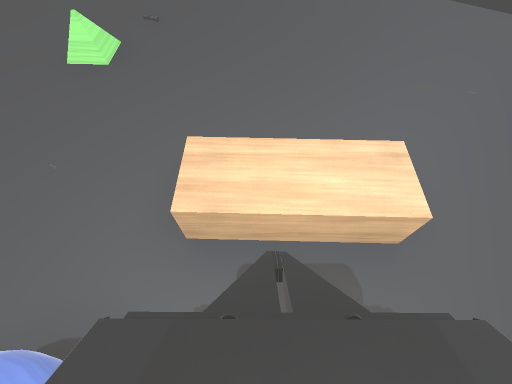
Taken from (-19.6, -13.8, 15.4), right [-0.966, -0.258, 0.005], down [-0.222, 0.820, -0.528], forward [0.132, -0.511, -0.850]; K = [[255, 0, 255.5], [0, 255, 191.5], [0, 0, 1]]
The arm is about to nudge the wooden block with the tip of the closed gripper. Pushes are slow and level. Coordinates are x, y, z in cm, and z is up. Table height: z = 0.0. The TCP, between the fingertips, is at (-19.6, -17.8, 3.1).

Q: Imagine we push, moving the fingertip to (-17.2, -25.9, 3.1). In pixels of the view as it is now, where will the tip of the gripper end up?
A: (267, 131)

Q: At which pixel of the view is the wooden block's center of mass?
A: (293, 190)

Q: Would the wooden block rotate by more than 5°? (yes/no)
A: yes

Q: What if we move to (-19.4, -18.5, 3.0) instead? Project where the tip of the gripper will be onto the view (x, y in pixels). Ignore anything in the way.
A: (275, 243)

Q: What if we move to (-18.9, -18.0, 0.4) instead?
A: (262, 266)
